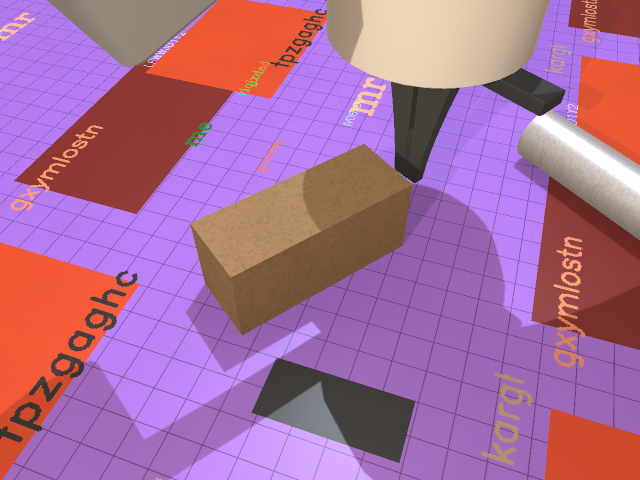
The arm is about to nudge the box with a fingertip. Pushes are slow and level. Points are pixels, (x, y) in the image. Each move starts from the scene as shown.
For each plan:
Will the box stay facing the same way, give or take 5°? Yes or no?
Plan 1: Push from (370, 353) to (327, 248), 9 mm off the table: No
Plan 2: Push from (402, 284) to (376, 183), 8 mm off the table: No
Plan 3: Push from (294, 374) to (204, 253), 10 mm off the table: No
